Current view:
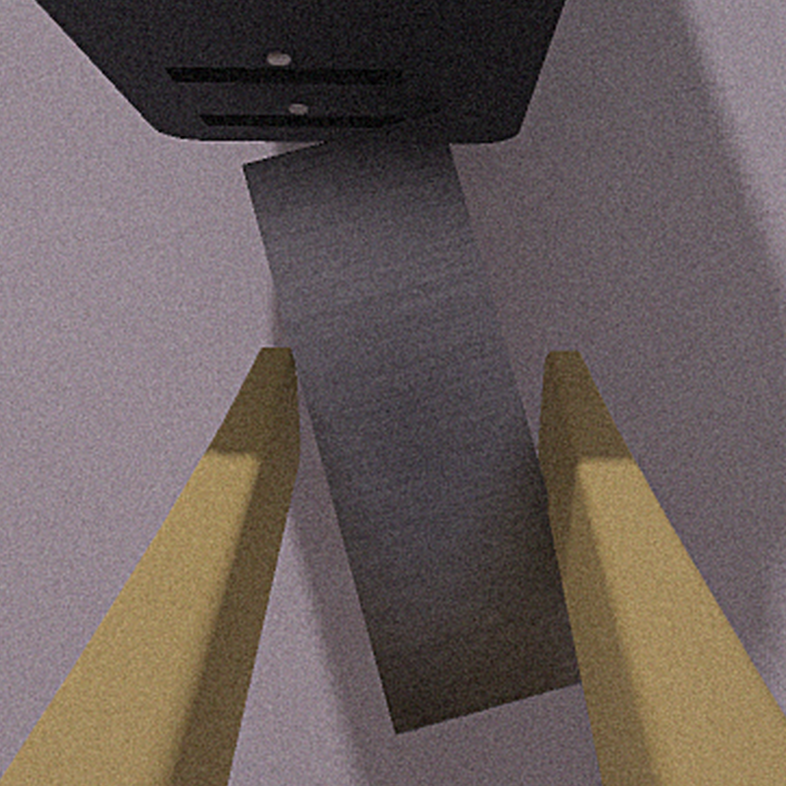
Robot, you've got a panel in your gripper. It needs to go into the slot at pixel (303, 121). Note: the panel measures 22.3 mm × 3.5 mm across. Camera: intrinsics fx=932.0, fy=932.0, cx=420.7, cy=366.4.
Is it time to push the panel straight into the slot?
Not yet. Tilt the panel's tail end 16° left and 2° farther from the camera, pivoting on its leading end. Move the panel 4.3 mm left and 3.4 mm farther from the camera. Then push it straight in.
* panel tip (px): [342, 142]
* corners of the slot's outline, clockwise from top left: [198, 114], [404, 116], [405, 128], [206, 125]
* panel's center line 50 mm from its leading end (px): [463, 582]
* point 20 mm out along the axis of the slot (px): [300, 295]
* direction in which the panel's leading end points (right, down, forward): [-0.27, -0.96, 0.05]
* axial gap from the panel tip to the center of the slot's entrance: 3.2 mm
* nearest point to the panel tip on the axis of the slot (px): [303, 149]
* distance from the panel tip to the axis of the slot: 5.5 mm
